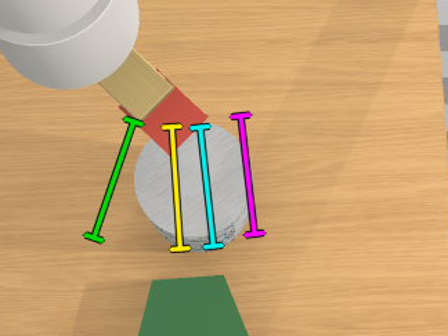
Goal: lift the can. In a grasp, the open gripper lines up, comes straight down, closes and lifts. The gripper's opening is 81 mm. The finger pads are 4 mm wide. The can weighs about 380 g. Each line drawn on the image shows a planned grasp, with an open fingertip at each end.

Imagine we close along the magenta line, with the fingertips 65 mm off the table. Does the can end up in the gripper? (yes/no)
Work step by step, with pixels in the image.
Open fingertips: [240, 115] and [254, 234]
Way in: clear.
The fingers overlap it by 45 mm from their tips.
They meet a corner or a slope.
That's too steep for friction to hold.
Answer: no
